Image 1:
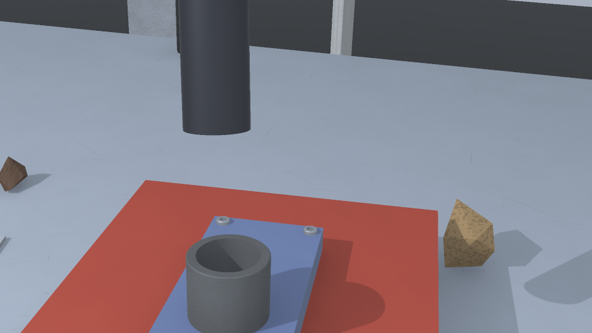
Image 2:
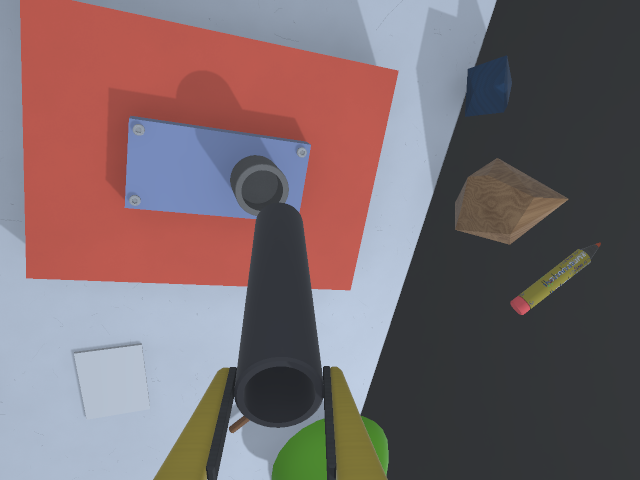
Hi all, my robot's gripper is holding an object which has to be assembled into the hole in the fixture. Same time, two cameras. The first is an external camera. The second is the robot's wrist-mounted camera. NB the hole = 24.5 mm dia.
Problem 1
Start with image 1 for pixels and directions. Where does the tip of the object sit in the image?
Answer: (216, 129)
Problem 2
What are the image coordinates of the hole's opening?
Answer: (228, 254)
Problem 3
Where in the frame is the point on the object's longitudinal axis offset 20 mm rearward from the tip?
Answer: (215, 71)
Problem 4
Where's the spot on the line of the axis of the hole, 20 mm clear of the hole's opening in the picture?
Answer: (228, 207)
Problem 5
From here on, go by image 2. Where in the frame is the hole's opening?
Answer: (262, 190)
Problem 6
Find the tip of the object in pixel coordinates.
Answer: (279, 225)
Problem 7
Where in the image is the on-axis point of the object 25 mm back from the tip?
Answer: (279, 245)
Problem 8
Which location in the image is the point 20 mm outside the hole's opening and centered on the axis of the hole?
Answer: (268, 200)
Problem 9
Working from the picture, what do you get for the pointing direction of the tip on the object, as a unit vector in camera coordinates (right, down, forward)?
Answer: [-0.09, -0.40, 0.91]
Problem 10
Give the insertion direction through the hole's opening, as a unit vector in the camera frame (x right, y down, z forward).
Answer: [-0.29, -0.36, 0.89]
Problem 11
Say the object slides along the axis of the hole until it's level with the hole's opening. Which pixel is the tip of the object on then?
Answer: (262, 197)
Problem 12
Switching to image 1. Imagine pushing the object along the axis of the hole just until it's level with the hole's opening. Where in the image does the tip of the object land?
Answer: (218, 253)
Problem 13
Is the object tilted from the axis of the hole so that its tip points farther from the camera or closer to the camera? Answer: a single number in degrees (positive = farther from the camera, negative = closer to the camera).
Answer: -11.7
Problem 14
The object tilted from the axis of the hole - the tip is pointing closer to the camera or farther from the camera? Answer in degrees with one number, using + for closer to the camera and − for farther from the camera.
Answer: +11.7
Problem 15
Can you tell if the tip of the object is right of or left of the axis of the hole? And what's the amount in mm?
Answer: 4 mm left
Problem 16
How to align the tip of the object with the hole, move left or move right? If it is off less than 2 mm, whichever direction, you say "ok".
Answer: right
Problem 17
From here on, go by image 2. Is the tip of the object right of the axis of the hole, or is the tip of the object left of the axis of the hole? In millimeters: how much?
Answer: 0 mm
